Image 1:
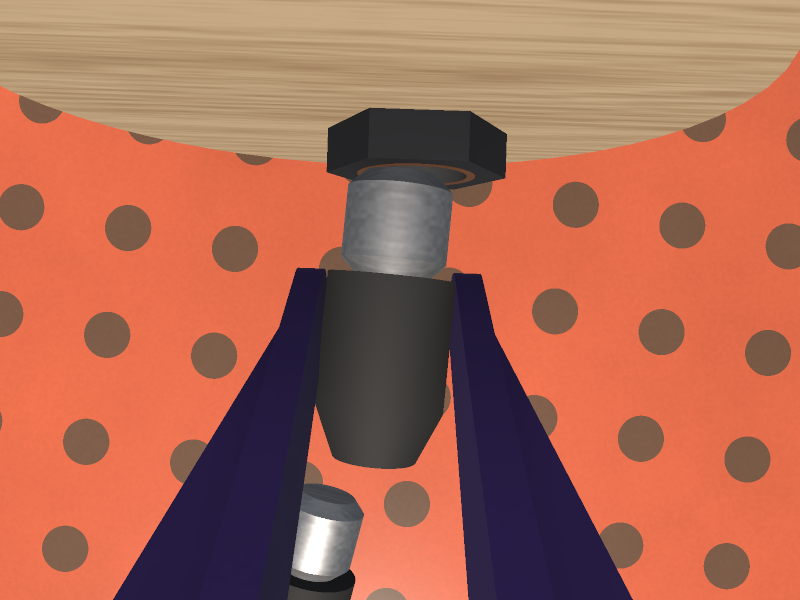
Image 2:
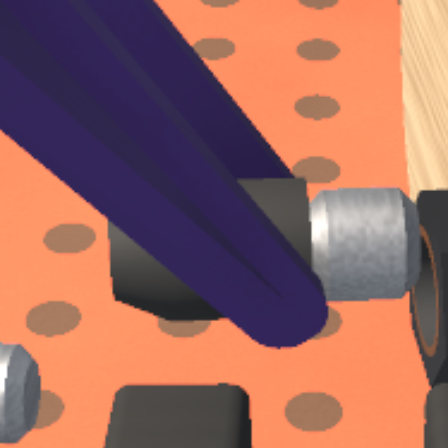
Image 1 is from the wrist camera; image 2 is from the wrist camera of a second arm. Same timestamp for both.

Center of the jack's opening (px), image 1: (416, 175)
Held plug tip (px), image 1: (402, 174)
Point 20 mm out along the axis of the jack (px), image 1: (411, 311)
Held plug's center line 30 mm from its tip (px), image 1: (380, 393)
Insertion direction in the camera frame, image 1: [0.03, -1.00, 0.00]
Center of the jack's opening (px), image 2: (424, 291)
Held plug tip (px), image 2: (415, 242)
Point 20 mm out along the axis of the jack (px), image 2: (274, 305)
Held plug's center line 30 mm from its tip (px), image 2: (182, 251)
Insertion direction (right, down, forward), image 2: [0.98, -0.10, 0.15]
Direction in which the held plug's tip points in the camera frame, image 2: [0.99, -0.05, 0.11]
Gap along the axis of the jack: 1.2 mm
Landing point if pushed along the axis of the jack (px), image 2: (424, 241)
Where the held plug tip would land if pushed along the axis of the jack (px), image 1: (402, 165)

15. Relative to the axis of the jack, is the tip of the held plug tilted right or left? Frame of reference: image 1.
Right

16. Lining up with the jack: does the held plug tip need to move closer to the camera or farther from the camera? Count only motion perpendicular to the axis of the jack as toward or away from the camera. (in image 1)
Farther

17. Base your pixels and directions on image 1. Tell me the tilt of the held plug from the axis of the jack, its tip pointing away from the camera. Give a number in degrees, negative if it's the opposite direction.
0

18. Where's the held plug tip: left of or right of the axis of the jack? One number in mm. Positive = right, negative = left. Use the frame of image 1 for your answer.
-2.0

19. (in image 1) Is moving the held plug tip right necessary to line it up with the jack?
Yes
